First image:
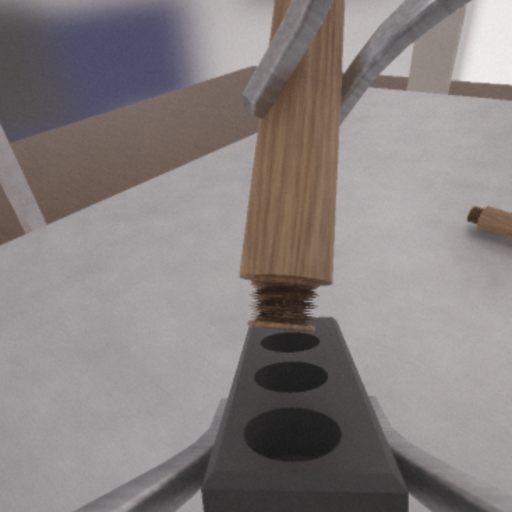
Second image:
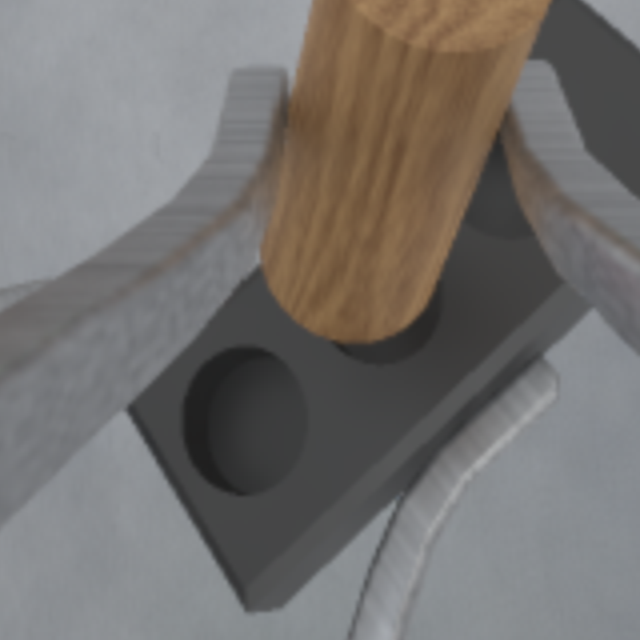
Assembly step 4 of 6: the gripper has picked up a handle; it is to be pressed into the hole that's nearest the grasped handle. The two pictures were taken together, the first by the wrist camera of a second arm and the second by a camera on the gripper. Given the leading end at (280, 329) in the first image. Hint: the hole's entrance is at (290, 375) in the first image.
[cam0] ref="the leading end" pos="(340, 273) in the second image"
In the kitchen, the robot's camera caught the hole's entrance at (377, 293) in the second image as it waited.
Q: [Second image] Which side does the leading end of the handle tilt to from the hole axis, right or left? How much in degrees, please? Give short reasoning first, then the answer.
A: Leading end at (340, 273)
50 mm back along its center line: (389, 116)
If it were straight, that would be at (215, 165)
The difference has a component of 169.1 px right
At about 10.71 px/mm, that's 169.1 / 10.71 = 15.8 mm
Its back end leans asin(15.8 / 50) = 18° that way, so its leading end points left
Final answer: 18° left
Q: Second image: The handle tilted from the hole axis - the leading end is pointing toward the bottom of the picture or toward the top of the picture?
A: Down
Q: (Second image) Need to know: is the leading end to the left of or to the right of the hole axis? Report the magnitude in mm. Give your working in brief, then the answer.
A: Leading end at (340, 273), hole at (377, 293)
Gap along the axis ≈ 12.1 mm
Pushed straight in, it lands at (360, 290)
Its miss has a component of 16.2 px left
Scale that way ≈ 7.4 px/mm
Offset = 16.2 / 7.4 = 2.2 mm
Final answer: 2.2 mm left
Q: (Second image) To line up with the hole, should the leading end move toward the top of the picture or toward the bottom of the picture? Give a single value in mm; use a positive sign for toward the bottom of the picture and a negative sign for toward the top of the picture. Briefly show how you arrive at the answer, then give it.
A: Leading end at (340, 273), hole at (377, 293)
Gap along the axis ≈ 12.1 mm
Pushed straight in, it lands at (360, 290)
Its miss has a component of 3.4 px toward the top of the picture
Scale that way ≈ 8.04 px/mm
Offset = 3.4 / 8.04 = 0.4 mm
Final answer: 0.4
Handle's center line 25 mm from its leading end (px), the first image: (290, 219)
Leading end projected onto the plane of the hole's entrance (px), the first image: (283, 378)
